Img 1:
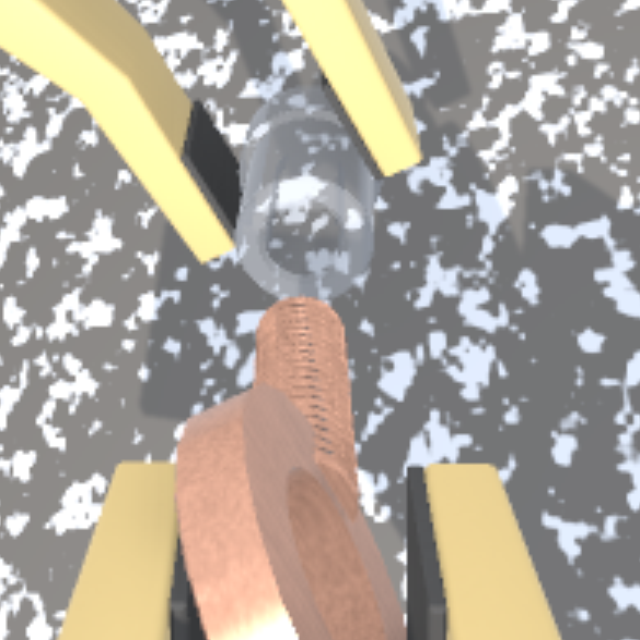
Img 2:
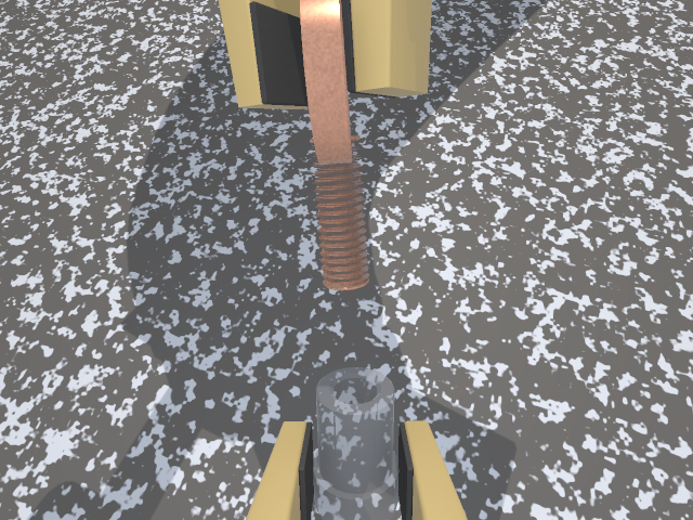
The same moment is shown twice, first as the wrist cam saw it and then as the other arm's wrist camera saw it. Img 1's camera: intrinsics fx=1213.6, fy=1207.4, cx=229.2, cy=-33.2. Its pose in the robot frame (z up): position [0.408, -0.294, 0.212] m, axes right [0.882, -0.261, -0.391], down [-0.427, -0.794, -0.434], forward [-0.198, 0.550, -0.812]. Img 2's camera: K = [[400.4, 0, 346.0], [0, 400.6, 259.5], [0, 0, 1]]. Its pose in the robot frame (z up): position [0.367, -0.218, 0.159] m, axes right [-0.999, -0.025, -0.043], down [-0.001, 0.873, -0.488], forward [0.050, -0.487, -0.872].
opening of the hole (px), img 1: (304, 242)
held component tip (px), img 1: (300, 335)
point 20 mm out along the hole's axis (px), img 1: (296, 321)
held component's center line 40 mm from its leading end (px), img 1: (304, 594)
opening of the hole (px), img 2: (355, 387)
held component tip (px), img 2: (346, 282)
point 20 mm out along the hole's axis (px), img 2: (354, 308)
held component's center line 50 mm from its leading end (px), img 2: (324, 12)
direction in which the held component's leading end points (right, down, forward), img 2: [0.07, 0.95, 0.29]
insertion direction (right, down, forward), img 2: [0.01, 0.96, 0.29]
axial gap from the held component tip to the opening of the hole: 26.5 mm
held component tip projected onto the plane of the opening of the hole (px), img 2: (347, 391)
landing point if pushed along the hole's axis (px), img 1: (309, 227)
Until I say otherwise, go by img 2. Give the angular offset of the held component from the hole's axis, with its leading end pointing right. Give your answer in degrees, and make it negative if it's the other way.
3.5
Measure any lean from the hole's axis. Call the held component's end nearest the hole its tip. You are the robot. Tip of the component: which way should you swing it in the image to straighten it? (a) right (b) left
b
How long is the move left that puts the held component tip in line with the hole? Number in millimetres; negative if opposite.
-1.7
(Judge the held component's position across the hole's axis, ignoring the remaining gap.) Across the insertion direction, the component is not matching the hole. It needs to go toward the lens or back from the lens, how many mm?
Back from the lens, 1.5 mm.
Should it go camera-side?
No.
